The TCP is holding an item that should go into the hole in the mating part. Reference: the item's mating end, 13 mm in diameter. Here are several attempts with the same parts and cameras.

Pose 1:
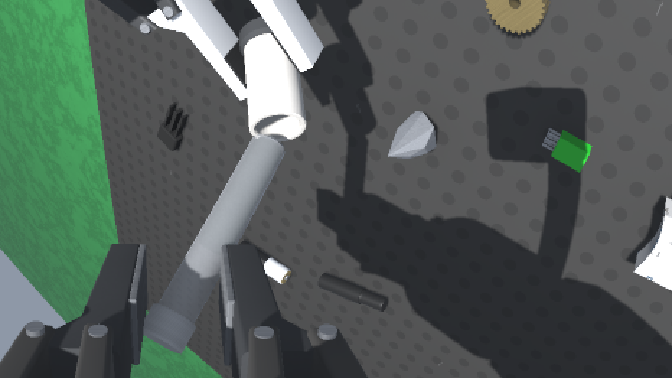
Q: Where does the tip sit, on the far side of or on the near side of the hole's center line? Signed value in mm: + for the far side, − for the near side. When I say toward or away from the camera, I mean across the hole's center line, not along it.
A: 3.1
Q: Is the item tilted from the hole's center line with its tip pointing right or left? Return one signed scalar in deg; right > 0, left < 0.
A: 28

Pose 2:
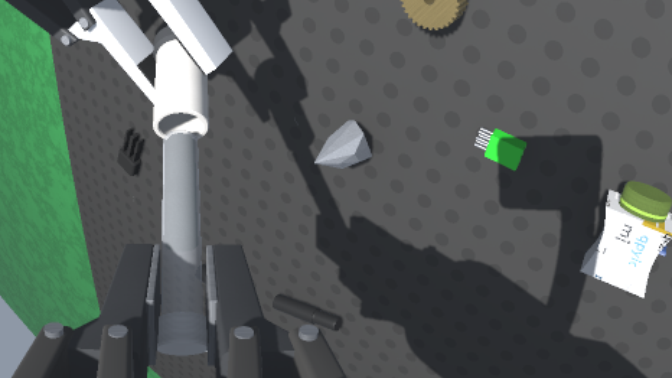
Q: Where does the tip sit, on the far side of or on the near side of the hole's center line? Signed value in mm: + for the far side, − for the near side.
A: 4.4
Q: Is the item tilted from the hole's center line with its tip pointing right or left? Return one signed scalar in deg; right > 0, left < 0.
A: -1

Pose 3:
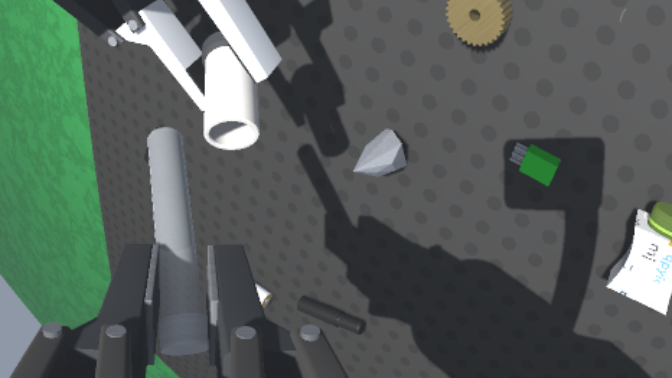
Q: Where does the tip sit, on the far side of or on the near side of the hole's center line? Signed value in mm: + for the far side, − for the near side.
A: 0.4
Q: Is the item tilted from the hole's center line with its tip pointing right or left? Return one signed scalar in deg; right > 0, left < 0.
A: -8

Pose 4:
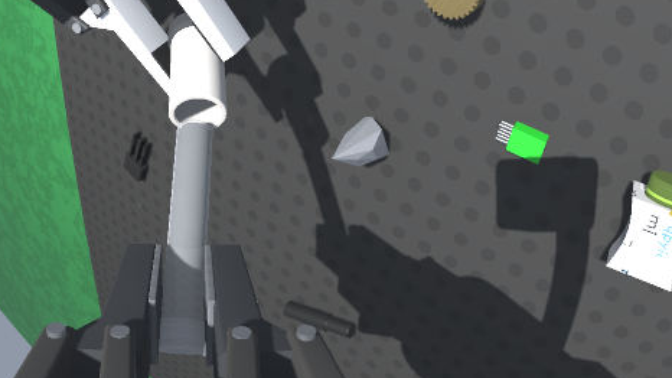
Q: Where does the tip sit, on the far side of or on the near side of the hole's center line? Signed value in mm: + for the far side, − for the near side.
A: 5.8
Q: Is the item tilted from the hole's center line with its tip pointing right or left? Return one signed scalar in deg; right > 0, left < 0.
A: 4

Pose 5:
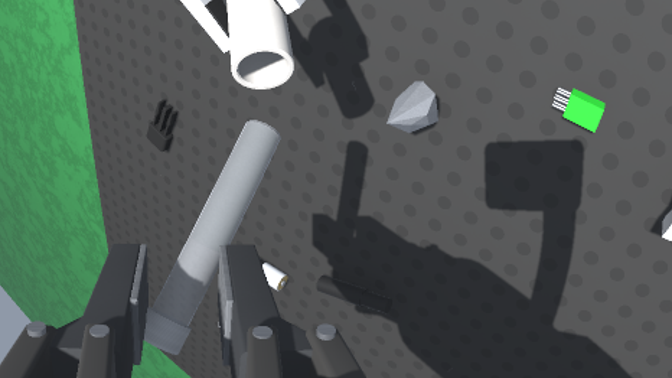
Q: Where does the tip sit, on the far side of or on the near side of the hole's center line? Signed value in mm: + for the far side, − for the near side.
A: 16.8
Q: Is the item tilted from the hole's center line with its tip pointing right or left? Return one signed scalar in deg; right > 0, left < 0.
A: 29

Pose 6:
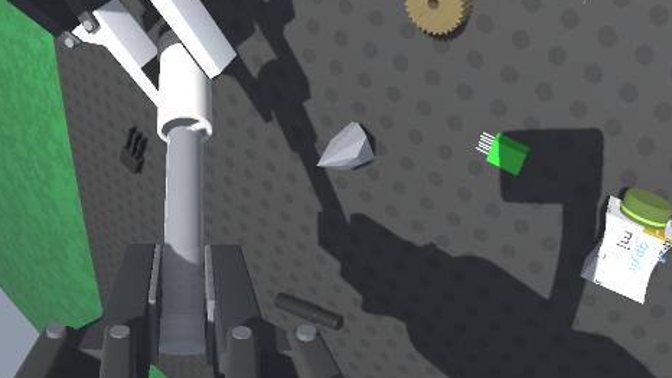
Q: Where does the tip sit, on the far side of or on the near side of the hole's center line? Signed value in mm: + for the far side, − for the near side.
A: 0.0
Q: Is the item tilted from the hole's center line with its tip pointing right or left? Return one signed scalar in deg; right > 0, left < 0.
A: 0

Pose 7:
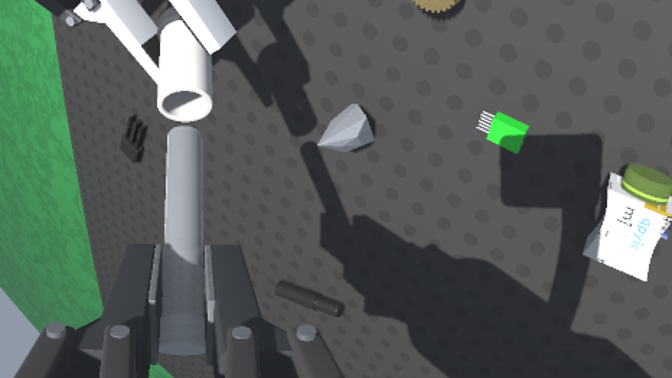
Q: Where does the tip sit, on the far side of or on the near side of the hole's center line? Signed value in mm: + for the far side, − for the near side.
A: 5.3
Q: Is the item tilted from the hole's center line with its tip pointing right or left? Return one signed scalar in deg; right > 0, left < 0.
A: 0

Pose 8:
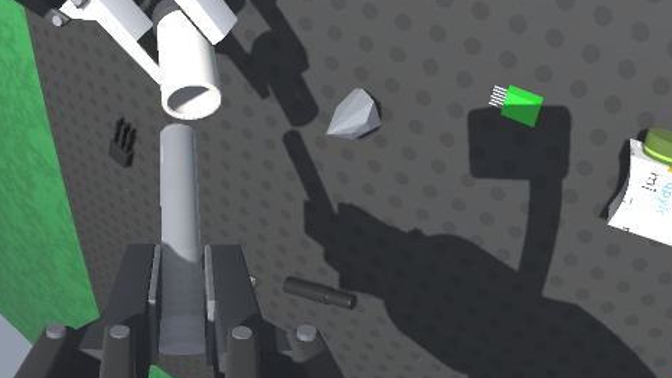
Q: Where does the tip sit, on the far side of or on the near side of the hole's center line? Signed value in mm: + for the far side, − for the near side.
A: 16.0
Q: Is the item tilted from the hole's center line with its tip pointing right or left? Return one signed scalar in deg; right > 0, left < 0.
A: 3
